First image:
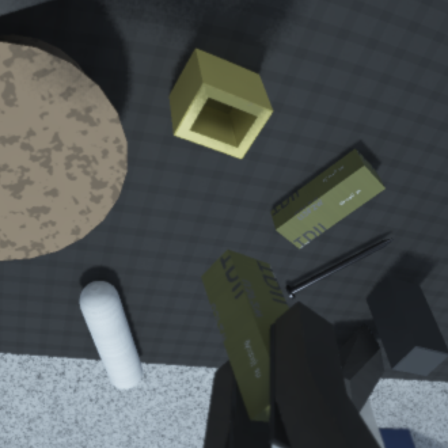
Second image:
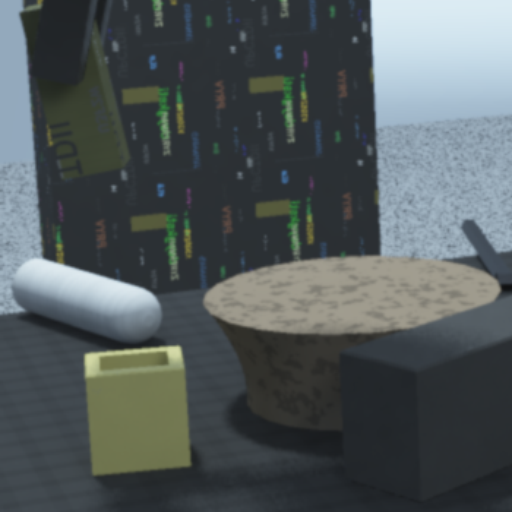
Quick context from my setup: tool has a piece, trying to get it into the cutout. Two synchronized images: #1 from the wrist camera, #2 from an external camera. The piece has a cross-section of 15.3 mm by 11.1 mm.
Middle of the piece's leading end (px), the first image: (235, 270)
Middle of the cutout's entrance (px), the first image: (223, 123)
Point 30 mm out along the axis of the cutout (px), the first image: (238, 182)
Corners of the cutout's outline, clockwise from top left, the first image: (208, 97), (258, 116), (237, 148), (189, 130)
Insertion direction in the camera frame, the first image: [-0.19, -0.79, 0.58]
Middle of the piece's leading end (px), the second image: (96, 169)
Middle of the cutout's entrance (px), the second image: (133, 360)
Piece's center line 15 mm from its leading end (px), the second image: (81, 110)
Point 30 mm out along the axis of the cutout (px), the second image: (125, 241)
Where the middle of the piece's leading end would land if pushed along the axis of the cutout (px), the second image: (108, 344)
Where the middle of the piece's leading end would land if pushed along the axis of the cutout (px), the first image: (215, 169)
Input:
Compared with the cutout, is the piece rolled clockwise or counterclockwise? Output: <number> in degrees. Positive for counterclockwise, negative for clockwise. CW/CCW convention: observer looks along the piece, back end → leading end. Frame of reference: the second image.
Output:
-11
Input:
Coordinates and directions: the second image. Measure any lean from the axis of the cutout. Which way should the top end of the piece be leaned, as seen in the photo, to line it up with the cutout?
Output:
Right
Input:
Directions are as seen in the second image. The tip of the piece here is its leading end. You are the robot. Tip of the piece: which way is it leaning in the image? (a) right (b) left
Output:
a
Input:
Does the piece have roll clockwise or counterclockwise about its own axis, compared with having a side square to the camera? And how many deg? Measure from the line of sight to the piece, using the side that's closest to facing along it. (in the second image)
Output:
12 degrees clockwise
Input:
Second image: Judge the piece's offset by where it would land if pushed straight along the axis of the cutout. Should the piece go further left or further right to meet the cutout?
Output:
right
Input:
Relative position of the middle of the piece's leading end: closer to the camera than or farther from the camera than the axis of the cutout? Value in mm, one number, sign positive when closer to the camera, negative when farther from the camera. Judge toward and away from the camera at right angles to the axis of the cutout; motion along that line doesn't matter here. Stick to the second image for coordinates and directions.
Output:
-16.1
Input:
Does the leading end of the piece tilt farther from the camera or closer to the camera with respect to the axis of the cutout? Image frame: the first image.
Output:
Closer
